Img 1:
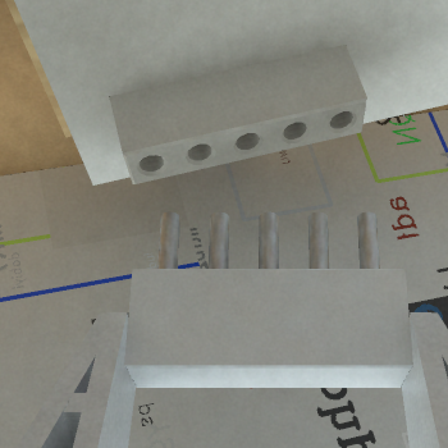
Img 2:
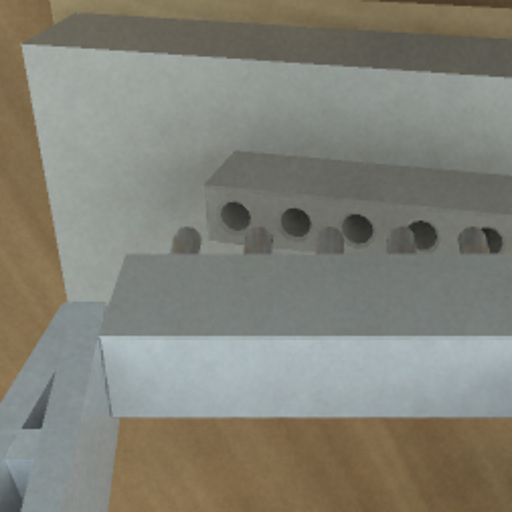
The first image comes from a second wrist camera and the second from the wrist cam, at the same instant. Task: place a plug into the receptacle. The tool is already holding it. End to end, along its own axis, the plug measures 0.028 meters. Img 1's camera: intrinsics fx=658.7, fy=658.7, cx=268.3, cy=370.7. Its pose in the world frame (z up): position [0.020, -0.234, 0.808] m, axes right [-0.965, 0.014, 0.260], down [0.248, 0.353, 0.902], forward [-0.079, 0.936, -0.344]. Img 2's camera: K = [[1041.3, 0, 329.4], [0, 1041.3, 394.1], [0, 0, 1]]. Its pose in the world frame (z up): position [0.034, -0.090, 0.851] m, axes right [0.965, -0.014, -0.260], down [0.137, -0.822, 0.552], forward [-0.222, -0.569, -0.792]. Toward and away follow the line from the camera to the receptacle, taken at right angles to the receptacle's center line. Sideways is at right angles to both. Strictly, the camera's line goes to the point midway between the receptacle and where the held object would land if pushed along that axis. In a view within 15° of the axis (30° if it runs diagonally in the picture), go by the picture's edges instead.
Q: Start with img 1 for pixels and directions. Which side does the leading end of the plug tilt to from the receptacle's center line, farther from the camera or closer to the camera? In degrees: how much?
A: Farther, 3 deg

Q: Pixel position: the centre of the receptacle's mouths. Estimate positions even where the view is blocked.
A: (248, 143)

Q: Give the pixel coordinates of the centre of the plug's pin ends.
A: (268, 217)

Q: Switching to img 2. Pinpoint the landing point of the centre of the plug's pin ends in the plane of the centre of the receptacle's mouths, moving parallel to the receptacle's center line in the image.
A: (354, 197)

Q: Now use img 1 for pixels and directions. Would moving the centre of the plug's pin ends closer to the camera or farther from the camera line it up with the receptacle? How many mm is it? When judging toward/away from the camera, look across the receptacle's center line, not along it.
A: Closer, 4 mm

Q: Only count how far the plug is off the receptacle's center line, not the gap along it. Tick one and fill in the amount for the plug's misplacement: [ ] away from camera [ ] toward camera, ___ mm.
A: Away from camera, 4 mm

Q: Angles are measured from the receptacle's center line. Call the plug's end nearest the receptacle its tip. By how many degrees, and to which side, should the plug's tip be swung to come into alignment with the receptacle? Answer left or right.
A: 15 degrees, left

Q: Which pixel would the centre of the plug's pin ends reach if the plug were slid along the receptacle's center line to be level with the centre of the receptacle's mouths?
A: (250, 160)

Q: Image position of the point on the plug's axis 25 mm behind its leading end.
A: (268, 359)

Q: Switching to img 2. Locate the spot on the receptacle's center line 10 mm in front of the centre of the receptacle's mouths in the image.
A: (335, 267)

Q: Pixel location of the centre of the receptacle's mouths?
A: (356, 230)

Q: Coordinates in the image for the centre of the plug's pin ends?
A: (329, 239)

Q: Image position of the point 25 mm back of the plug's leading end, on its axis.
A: (329, 361)

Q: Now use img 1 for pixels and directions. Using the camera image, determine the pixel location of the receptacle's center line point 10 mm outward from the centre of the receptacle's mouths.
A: (264, 193)

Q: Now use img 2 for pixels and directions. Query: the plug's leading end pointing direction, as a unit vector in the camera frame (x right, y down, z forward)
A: [0.00, -0.57, 0.82]

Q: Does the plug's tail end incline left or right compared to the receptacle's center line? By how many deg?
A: Right, 14 deg

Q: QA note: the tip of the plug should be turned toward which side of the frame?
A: Right

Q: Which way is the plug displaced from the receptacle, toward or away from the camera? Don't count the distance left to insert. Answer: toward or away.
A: toward

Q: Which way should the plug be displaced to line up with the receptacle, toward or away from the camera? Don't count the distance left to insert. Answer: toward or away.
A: away
